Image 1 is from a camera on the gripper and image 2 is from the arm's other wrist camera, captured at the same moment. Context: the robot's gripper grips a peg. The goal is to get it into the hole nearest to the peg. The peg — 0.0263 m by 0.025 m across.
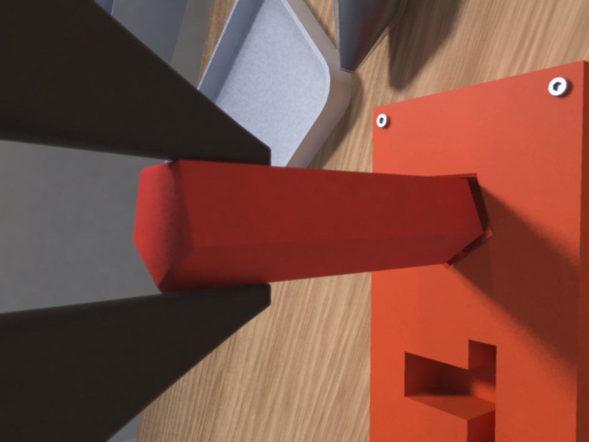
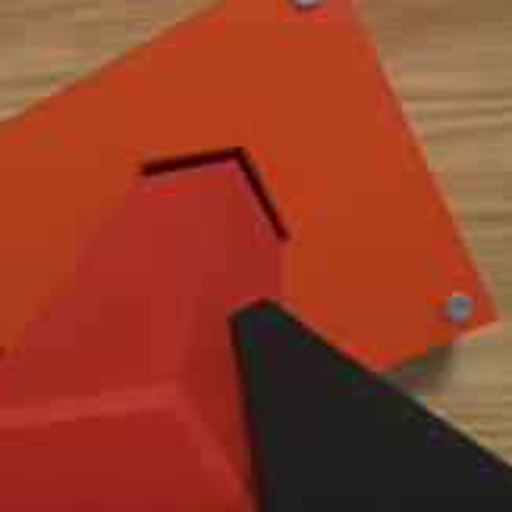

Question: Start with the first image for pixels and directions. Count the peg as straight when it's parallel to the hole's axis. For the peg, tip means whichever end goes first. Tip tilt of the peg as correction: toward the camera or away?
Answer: As correction, the tip should be tilted 2° toward the camera.

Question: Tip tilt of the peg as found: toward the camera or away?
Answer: As found, the tip is tilted 2° away from the camera.

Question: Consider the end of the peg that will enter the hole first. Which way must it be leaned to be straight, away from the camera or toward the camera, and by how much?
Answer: Toward the camera, 2°
